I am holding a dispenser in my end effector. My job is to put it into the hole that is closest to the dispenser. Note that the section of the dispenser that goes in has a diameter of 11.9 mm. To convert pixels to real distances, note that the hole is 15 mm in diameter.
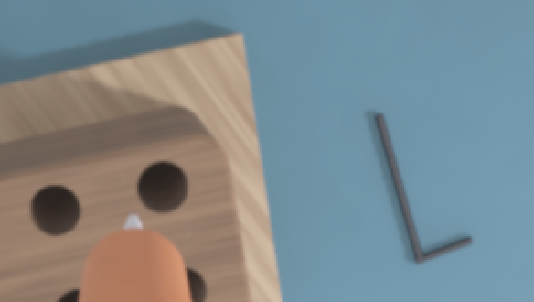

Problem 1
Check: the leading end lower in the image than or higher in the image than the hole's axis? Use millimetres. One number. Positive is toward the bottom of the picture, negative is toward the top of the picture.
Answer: -0.3

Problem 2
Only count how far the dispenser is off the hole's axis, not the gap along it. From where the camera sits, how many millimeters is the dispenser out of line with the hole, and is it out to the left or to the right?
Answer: 10.4 mm, to the left

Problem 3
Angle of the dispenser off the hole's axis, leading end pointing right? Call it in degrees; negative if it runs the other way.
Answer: 2

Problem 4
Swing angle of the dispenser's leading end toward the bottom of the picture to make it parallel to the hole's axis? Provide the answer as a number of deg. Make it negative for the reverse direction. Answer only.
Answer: 1

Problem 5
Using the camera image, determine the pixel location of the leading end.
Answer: [132, 219]

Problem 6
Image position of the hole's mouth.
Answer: [162, 187]

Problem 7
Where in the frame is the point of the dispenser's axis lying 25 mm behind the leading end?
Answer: [133, 244]

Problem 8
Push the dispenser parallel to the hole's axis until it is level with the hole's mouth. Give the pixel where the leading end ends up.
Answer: [126, 186]
